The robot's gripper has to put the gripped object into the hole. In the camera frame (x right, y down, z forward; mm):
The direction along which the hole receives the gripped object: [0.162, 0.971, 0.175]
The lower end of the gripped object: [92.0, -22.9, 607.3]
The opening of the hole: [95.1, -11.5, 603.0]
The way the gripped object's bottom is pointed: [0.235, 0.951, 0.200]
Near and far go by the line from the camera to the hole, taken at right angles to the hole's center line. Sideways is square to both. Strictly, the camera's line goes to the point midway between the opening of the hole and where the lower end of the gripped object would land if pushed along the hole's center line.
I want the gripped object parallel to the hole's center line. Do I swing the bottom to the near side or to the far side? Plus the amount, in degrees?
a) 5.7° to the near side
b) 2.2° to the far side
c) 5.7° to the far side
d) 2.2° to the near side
d
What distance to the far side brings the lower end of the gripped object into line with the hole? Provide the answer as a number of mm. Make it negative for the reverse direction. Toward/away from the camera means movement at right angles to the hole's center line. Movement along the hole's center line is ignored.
-6
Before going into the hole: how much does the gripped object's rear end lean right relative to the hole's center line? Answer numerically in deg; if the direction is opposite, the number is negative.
-4.0
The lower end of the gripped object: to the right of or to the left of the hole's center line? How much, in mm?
2 mm left
